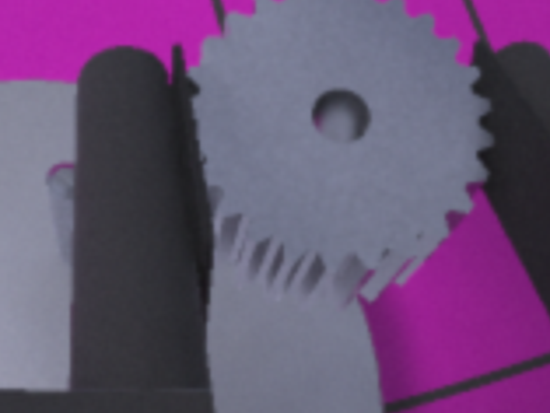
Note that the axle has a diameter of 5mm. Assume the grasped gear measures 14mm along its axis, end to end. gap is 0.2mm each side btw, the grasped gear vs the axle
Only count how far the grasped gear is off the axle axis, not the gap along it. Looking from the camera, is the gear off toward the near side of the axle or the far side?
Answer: Near side
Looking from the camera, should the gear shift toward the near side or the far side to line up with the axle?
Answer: Far side
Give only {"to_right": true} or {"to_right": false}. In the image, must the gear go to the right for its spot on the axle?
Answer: {"to_right": false}
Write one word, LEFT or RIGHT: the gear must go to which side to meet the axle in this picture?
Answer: LEFT
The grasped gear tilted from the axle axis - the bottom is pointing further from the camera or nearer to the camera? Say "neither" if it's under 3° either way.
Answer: neither
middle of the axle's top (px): [65, 177]
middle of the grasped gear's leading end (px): [315, 176]
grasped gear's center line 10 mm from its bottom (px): [332, 136]
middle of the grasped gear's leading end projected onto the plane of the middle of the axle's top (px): [283, 238]
